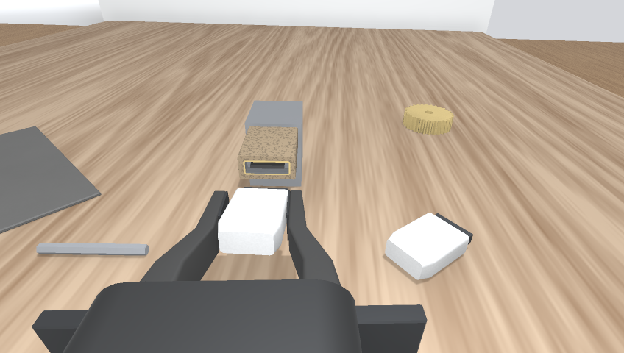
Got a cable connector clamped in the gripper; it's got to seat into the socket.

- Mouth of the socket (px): (266, 167)
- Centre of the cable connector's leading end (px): (266, 192)
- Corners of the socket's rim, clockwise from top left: (244, 161), (288, 162), (288, 173), (245, 173)
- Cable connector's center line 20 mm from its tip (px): (257, 215)
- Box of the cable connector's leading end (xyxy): [243, 186, 288, 199]
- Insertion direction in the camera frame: [0.00, -0.52, 0.85]
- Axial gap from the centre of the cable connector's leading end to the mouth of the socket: 0.0128 m
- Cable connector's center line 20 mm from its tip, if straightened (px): (260, 218)
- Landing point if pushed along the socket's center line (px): (268, 178)
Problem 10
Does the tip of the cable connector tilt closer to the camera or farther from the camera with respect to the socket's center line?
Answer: Farther
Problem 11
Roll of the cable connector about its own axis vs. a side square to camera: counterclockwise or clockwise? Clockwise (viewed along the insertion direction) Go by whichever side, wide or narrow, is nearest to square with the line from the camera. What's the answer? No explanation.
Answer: Counterclockwise
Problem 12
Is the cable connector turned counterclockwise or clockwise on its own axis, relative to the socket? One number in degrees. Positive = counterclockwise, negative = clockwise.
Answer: +0.9
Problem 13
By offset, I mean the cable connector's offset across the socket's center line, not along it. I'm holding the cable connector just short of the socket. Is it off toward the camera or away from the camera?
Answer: It's off away from the camera.
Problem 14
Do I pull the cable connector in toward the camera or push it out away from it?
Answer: Pull it in toward the camera, 6.1 mm.
